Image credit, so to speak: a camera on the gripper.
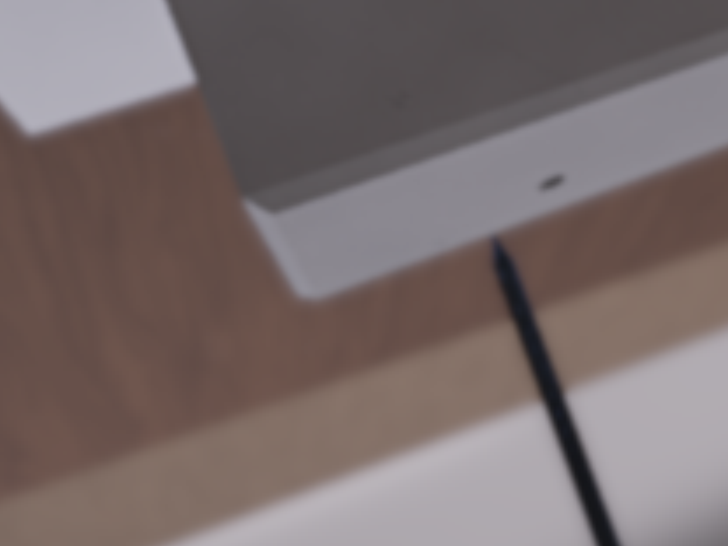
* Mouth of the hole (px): [552, 182]
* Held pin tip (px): [492, 234]
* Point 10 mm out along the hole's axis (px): [593, 273]
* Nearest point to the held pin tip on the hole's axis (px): [589, 265]
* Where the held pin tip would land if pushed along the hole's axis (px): [448, 135]
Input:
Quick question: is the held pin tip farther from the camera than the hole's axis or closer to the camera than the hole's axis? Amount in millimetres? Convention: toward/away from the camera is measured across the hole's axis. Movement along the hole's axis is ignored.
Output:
20.3 mm closer
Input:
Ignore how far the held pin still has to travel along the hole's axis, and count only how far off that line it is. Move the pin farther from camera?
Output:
Yes
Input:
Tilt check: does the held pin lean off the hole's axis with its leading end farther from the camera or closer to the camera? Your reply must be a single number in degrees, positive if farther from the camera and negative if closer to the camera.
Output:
+11
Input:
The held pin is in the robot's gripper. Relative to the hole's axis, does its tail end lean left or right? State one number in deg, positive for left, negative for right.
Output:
+2
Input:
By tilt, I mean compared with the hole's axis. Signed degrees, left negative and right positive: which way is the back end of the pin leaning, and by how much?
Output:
-2°
